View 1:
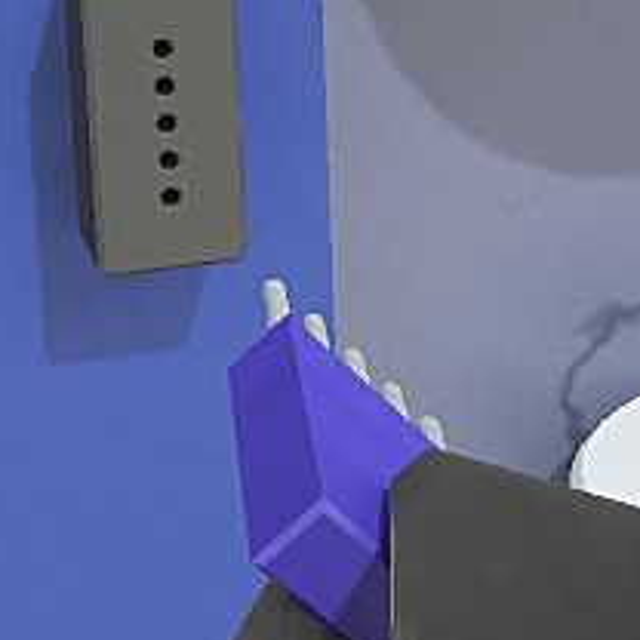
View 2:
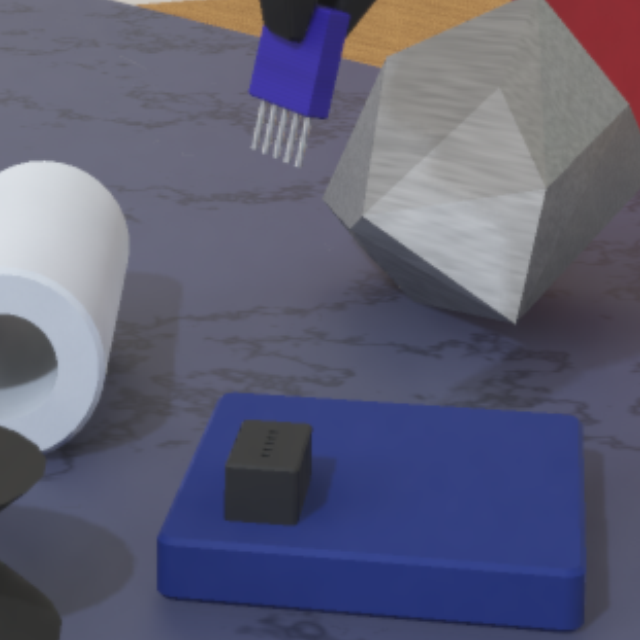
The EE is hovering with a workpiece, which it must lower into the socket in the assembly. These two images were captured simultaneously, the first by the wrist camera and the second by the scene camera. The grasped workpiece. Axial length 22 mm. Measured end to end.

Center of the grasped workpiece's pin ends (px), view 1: [351, 358]
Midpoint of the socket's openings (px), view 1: [167, 124]
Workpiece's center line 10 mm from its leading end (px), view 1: [379, 472]
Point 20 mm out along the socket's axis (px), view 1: [240, 216]
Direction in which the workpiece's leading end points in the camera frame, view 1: [-0.03, -0.30, 0.95]
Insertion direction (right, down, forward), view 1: [-0.21, -0.20, 0.96]
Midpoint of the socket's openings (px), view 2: [269, 443]
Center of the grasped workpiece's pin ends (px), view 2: [276, 157]
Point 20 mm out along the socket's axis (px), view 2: [272, 307]
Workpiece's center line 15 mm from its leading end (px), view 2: [298, 52]
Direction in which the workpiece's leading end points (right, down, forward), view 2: [-0.20, 0.97, 0.14]
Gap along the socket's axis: 4.15 cm
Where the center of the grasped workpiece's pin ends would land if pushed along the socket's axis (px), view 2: [270, 443]
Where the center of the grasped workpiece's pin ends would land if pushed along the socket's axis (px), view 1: [166, 124]
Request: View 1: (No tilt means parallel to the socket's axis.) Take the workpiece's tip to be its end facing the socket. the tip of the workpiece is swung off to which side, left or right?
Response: right
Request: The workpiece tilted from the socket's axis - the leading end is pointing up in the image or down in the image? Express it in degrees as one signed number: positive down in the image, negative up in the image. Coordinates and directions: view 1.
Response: -5
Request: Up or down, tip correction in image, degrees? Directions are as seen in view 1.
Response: Down 5°
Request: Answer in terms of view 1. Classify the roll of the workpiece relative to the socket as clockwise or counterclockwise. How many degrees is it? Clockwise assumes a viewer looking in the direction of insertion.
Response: Counterclockwise, 43°
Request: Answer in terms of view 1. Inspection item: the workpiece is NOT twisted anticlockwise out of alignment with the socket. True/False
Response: False
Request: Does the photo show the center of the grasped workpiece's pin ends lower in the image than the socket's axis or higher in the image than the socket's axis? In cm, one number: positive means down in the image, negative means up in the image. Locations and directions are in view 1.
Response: 0.00
